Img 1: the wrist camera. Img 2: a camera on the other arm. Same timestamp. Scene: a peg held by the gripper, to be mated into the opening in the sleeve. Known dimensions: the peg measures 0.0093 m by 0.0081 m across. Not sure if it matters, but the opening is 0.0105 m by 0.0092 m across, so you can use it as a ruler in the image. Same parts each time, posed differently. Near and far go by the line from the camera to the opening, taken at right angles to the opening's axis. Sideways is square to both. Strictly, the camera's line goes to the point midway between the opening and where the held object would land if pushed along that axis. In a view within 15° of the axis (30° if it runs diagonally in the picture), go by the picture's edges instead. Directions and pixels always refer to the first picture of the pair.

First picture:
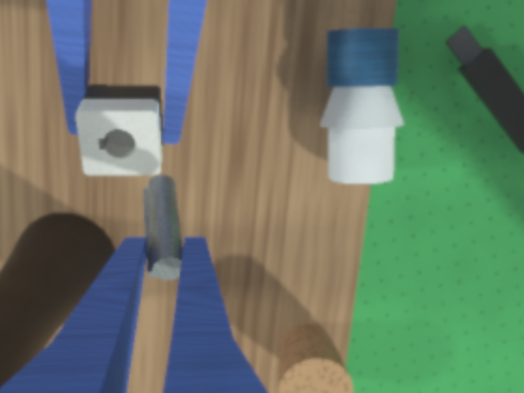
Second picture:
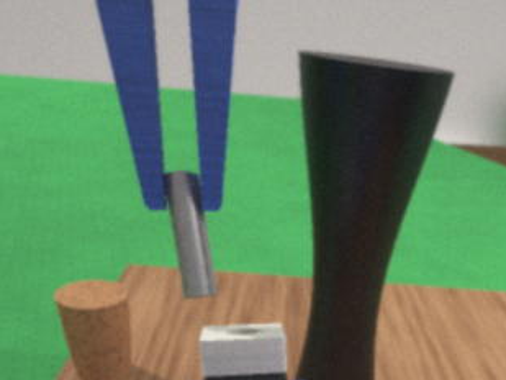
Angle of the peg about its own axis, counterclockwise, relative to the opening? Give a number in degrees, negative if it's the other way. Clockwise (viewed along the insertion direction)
19
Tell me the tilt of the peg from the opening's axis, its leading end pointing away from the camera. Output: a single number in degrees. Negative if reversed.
-9
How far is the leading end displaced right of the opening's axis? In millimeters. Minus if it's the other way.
13.6
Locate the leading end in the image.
[161, 185]
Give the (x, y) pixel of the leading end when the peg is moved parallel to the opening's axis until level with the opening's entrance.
[162, 172]

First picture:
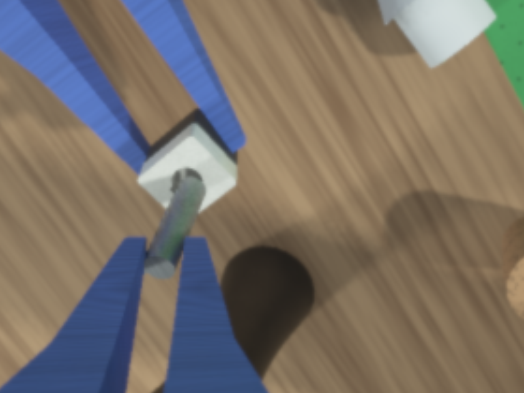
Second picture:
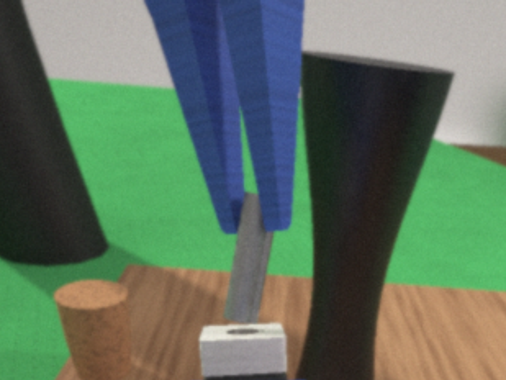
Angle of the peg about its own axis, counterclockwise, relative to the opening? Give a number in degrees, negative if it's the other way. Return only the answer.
-18
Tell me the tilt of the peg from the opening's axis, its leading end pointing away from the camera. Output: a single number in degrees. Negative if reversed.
-11
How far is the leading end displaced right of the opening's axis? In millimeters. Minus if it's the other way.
2.0
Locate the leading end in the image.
[193, 188]
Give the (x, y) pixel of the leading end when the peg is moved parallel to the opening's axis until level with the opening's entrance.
[193, 183]

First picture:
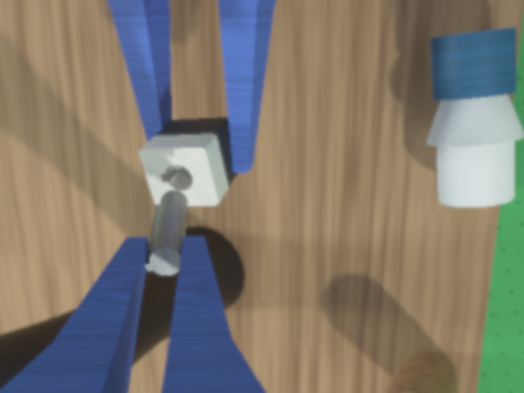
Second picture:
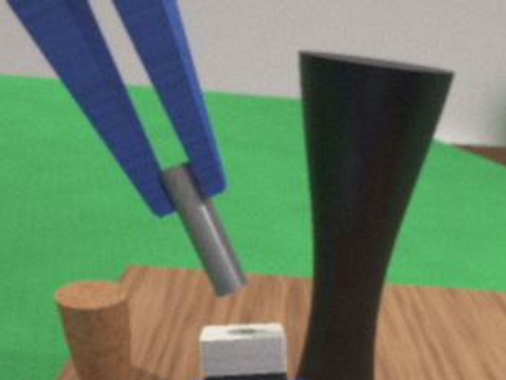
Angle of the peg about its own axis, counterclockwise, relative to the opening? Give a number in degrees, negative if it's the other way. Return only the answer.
9
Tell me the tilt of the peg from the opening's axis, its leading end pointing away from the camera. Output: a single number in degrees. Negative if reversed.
17
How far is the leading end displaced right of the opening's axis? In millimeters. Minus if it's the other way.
3.4
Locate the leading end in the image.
[174, 202]
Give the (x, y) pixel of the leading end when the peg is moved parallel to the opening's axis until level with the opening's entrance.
[188, 184]

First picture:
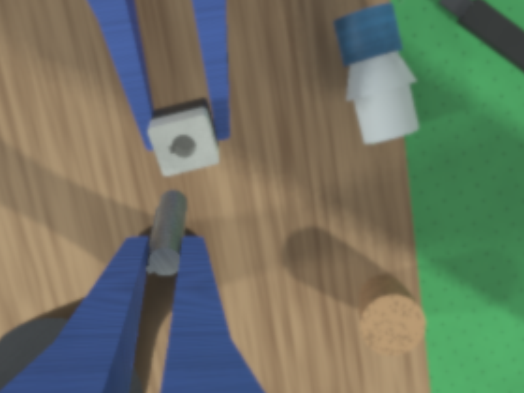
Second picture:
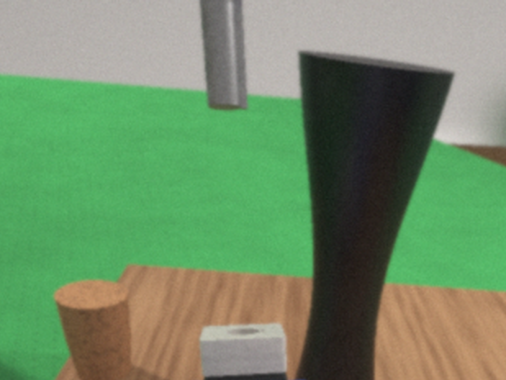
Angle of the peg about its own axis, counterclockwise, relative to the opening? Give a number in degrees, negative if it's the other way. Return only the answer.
14
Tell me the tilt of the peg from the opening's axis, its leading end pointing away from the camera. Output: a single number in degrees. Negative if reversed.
0
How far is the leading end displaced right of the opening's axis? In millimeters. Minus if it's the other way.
-0.9
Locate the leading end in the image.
[173, 202]
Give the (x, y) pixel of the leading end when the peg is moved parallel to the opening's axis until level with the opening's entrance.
[182, 136]

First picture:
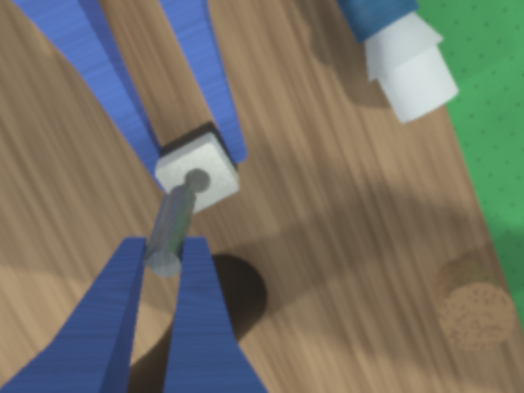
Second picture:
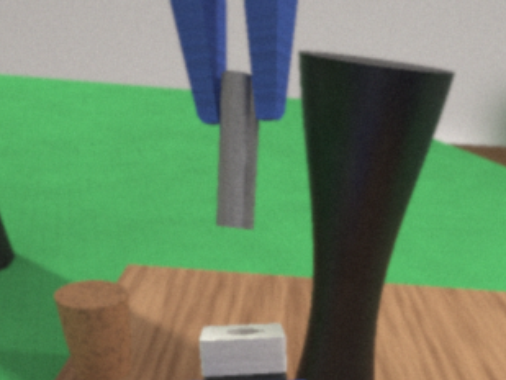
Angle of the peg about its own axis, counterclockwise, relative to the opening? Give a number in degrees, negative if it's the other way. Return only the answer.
-30
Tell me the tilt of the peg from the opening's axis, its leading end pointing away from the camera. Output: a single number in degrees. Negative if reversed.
-5
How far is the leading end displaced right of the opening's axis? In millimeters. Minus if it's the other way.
-4.2
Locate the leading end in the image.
[182, 197]
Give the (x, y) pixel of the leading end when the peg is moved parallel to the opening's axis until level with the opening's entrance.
[186, 160]

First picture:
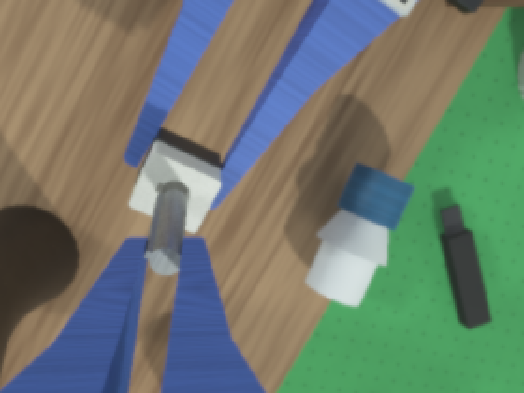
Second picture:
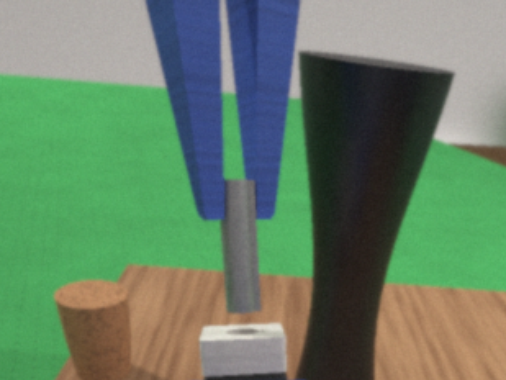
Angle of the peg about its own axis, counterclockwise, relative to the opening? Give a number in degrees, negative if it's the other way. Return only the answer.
0
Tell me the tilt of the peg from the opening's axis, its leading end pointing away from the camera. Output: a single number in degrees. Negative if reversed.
0
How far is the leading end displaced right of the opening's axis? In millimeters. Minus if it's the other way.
0.1
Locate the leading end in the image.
[174, 202]
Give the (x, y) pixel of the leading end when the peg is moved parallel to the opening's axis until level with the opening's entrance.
[175, 193]
